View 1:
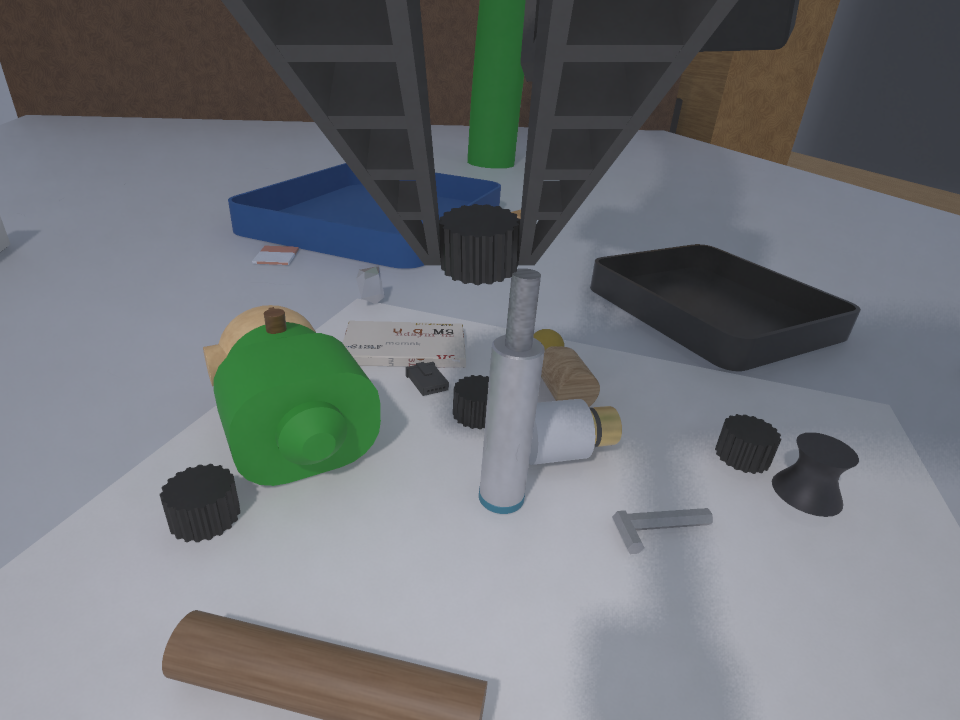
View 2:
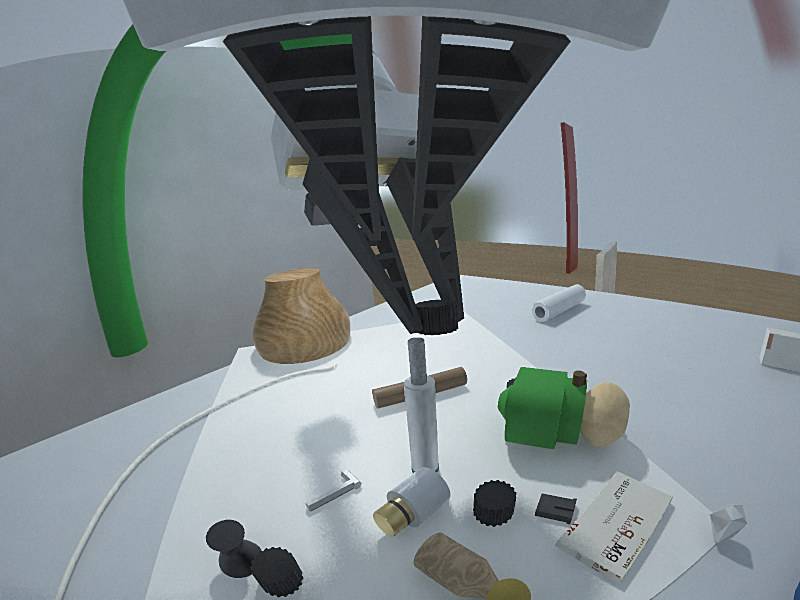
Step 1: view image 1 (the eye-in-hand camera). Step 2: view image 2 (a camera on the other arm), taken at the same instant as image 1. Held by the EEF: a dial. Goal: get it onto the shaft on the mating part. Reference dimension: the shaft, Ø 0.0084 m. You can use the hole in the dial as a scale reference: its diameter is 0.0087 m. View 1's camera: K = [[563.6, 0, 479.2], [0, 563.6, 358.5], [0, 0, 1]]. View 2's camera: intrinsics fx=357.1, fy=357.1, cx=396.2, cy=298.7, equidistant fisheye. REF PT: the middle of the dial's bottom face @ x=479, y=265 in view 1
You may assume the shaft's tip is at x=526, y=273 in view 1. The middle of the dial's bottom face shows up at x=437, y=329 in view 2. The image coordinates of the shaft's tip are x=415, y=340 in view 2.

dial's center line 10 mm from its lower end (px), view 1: x=479, y=232
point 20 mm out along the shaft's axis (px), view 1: x=534, y=203
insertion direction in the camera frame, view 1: [-0.06, 0.86, 0.50]
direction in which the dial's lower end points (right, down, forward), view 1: [0.00, 0.79, 0.61]
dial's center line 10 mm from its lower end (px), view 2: x=435, y=310
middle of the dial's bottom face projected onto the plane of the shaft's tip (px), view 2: x=437, y=332
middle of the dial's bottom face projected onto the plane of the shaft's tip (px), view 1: x=479, y=271
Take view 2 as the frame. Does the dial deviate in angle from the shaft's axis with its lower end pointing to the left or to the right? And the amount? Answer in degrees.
1.1° right
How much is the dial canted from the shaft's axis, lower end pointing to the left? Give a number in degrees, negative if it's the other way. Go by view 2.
-1.1
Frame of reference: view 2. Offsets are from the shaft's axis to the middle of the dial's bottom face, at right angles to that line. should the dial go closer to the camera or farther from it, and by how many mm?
closer to the camera, 8.0 mm
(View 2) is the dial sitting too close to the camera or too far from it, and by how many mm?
too far from the camera, 8.0 mm
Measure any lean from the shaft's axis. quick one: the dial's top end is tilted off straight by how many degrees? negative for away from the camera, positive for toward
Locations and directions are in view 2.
-8.3°
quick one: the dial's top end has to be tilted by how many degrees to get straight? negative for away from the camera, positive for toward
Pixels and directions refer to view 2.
+8.3°
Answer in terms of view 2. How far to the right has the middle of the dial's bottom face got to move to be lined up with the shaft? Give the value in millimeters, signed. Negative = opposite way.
-11.0
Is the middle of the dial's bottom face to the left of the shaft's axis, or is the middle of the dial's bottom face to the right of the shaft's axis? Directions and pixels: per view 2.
right
